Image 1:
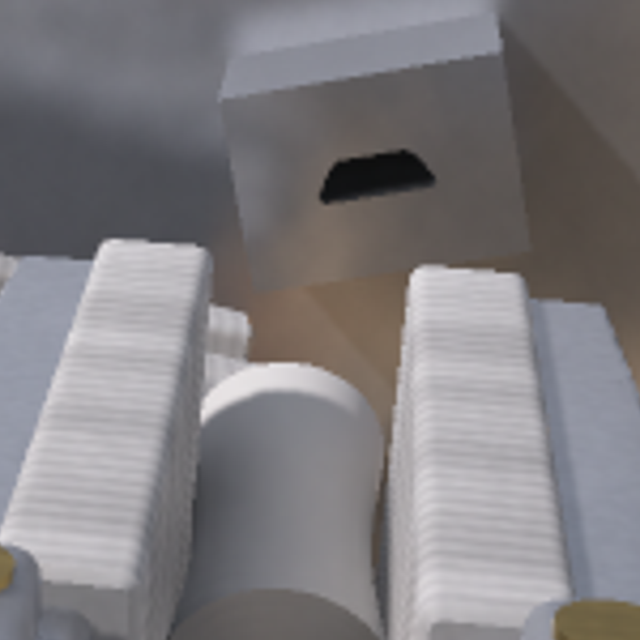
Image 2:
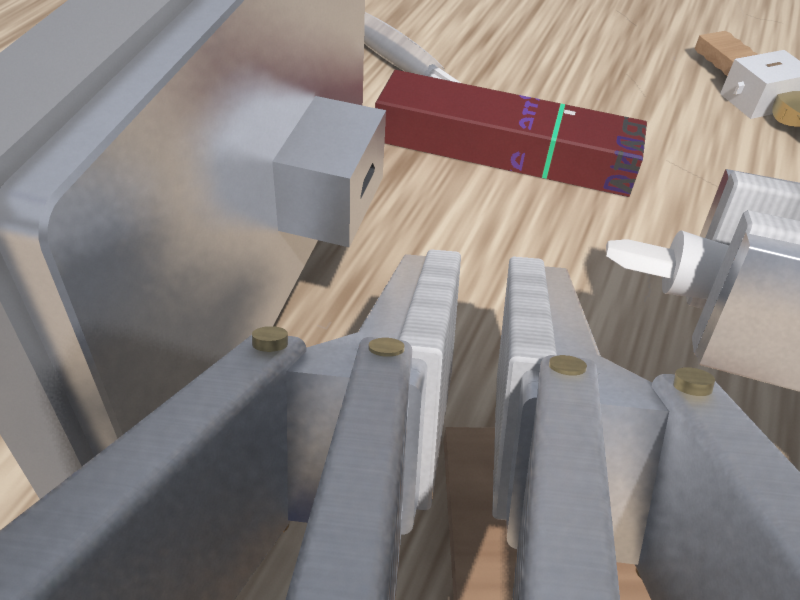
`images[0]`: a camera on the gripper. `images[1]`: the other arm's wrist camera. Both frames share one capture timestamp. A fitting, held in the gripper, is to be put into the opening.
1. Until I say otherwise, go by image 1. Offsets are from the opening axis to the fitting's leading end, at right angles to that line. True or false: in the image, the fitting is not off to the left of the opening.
False
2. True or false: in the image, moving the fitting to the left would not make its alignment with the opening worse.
False
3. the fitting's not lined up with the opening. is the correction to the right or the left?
to the right
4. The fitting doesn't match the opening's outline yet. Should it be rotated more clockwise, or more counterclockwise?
It should be rotated more counterclockwise.
